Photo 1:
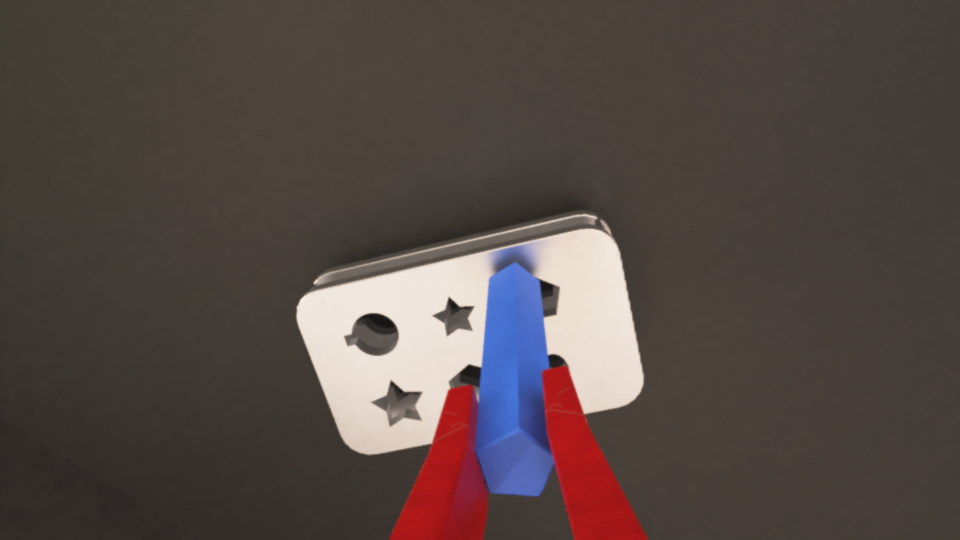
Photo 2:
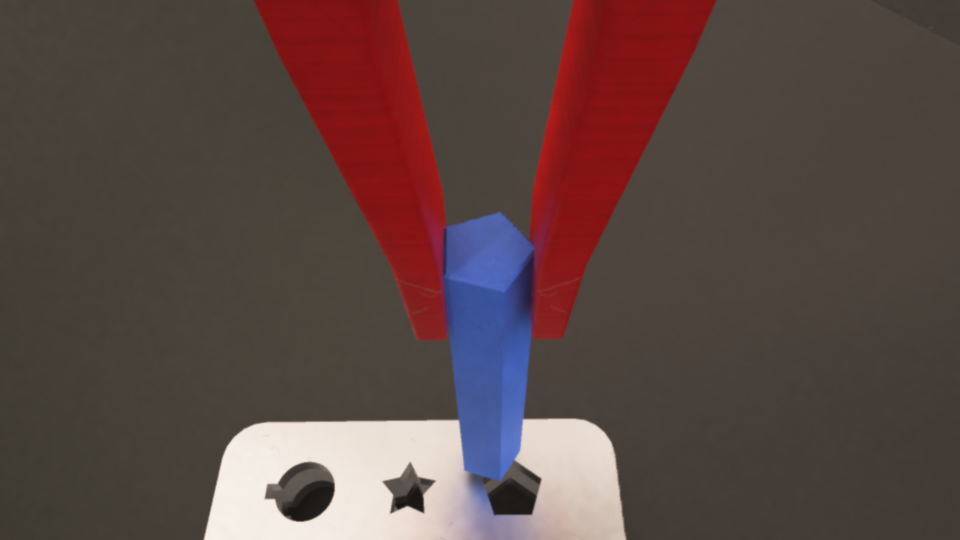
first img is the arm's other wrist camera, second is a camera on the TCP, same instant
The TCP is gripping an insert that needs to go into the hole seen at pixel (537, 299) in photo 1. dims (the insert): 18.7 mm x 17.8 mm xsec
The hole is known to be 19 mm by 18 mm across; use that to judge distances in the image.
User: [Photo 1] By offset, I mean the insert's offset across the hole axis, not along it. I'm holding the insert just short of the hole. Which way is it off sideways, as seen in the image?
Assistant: Left.

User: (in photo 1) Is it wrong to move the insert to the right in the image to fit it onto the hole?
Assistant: No

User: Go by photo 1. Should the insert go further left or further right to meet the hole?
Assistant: right

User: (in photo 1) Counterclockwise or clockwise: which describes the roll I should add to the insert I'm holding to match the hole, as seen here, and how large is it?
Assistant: Counterclockwise, 17°.

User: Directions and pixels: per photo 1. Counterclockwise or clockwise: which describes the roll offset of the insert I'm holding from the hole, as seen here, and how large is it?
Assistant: Clockwise, 17°.

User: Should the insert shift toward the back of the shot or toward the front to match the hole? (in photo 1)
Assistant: Toward the back

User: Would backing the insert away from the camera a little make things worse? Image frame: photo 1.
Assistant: No

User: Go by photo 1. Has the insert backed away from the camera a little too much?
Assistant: No
